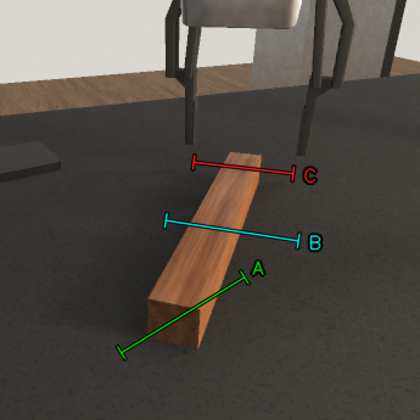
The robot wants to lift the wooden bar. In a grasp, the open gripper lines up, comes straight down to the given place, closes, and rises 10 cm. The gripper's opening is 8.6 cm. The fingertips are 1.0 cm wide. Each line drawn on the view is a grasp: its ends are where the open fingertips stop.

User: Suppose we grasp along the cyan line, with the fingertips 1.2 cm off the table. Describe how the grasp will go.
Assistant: It's held firmly, and lifts cleanly.
